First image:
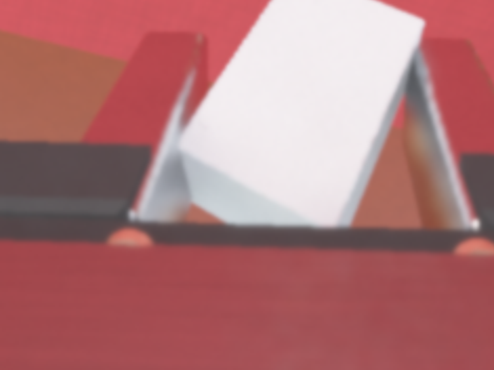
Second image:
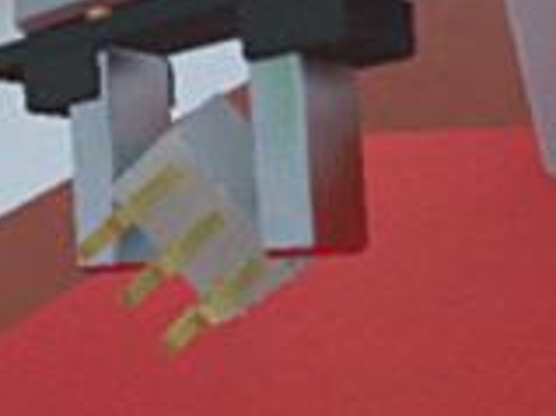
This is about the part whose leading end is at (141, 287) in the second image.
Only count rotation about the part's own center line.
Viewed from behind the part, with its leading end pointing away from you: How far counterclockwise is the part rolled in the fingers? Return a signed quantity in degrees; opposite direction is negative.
-25.4
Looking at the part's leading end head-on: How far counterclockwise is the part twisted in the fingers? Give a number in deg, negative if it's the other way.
+25.4
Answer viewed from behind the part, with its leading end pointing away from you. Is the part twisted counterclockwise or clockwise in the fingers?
Clockwise
